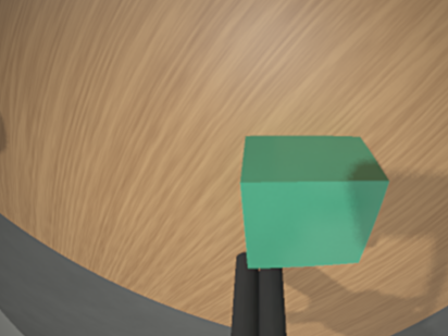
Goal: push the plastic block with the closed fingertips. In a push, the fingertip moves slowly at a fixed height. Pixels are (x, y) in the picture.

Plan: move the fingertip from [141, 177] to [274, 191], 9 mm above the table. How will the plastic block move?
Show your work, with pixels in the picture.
In the picture, it goes mostly right.
The center of mass is at [305, 202]. Projected to the push's height, it's at [304, 195].
The push's line passes through the center of mass.
Pushing right, through the center of mass, slides it with almost no turn.
Answer: It slides along with almost no turn.
